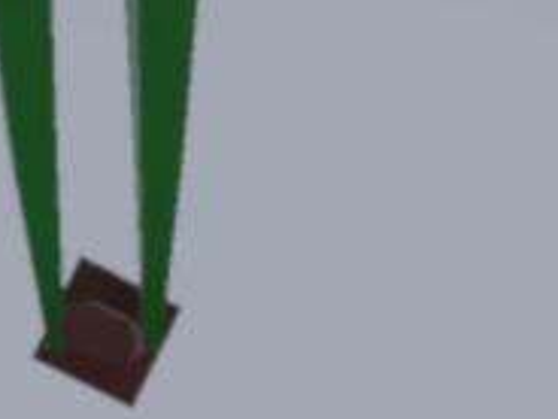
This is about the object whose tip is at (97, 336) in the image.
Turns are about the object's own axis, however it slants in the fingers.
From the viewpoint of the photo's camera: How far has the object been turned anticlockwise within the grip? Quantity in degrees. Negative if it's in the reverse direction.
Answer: -29
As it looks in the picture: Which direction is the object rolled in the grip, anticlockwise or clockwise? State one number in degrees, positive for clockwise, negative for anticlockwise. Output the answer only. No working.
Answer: +29
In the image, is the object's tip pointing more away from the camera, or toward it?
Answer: toward
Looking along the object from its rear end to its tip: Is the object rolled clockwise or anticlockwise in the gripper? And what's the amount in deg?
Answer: anticlockwise, 29 degrees
